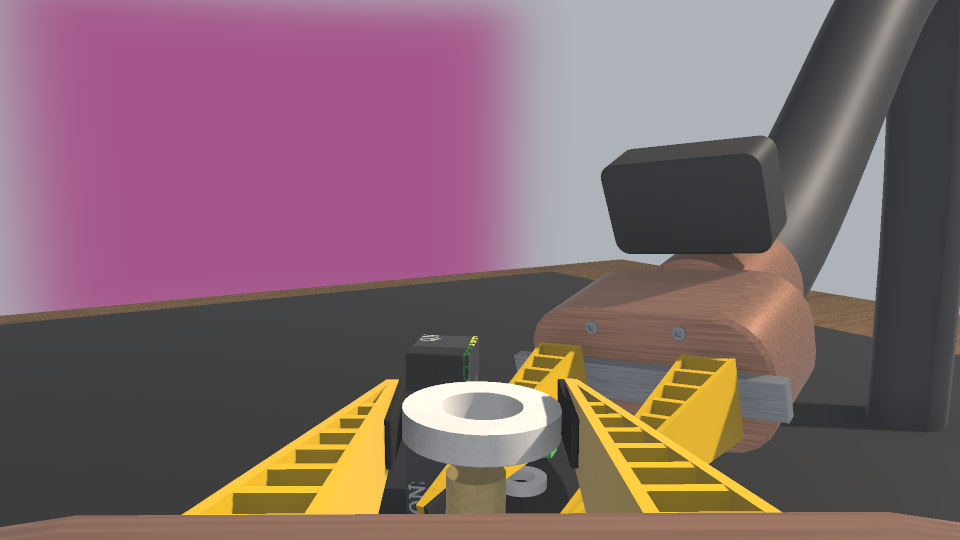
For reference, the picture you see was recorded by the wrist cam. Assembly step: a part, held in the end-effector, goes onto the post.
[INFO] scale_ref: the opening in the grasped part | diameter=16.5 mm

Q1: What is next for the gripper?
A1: It's lined up and straight, so guide it straight on.

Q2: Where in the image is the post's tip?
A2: (476, 471)

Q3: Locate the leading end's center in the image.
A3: (481, 435)

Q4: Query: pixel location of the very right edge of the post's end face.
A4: (506, 472)

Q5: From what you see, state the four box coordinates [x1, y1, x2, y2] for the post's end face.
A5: [446, 459, 506, 485]

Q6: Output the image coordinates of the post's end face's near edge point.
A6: (475, 485)

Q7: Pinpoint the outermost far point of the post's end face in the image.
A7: (476, 459)

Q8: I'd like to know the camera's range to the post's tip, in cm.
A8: 15.1 cm

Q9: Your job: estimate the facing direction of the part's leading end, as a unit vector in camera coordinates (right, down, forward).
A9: [-0.02, 0.99, 0.15]

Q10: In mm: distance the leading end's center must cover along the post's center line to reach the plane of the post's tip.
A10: 7.4 mm

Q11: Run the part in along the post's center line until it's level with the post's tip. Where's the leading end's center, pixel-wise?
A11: (481, 470)

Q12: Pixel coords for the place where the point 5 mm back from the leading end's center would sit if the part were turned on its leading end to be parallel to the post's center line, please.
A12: (481, 411)

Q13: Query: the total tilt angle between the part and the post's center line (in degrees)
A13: 1
